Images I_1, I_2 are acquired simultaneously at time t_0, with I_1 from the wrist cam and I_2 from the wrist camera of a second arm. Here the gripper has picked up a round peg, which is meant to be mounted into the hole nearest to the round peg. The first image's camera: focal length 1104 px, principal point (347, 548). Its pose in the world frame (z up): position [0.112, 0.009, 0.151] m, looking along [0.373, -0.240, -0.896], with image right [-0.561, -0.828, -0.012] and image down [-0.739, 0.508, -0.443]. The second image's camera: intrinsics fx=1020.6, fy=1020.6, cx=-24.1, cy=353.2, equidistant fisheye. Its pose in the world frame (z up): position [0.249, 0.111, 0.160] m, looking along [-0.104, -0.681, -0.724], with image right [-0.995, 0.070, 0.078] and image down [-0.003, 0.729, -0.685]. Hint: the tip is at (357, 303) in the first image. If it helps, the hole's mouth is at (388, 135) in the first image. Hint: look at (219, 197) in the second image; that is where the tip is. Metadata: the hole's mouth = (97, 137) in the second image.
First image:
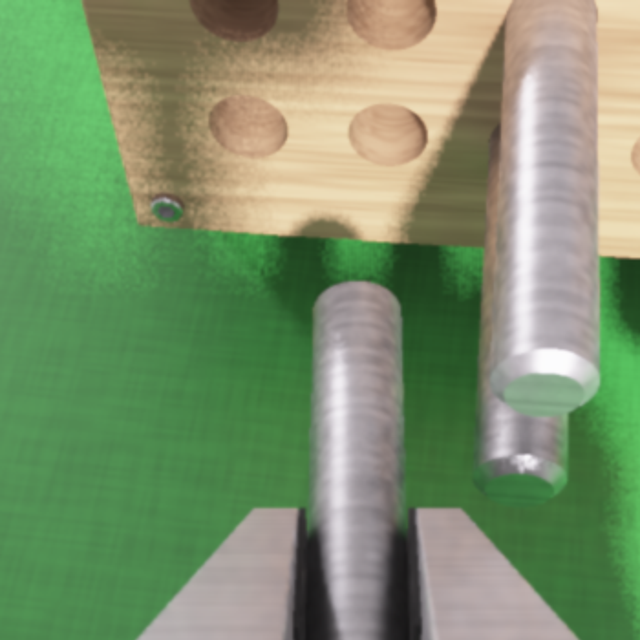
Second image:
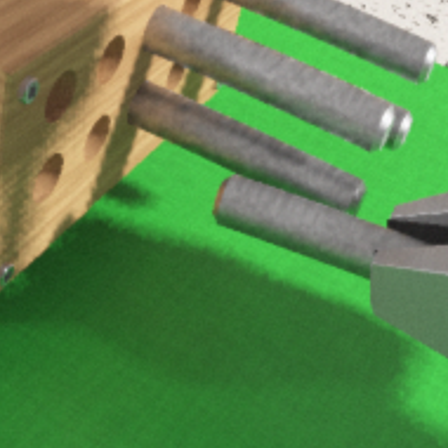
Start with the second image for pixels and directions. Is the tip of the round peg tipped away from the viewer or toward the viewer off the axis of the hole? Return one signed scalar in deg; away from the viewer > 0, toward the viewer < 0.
-1
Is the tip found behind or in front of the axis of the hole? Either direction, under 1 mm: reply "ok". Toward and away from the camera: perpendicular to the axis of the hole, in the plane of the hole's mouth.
in front
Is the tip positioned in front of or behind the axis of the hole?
in front
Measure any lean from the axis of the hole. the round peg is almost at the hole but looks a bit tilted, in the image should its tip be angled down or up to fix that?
its tip should be angled up.
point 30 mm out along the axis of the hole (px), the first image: (368, 316)
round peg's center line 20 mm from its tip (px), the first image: (357, 437)
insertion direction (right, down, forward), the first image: [0.09, -0.89, 0.44]
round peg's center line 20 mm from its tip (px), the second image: (316, 231)
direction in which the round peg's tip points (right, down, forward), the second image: [-0.86, -0.36, 0.36]
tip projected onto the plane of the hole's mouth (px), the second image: (93, 137)
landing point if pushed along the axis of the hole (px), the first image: (376, 130)
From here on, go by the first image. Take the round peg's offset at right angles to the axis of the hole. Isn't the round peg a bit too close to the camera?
Yes
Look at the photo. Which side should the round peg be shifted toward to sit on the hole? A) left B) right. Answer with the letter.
B
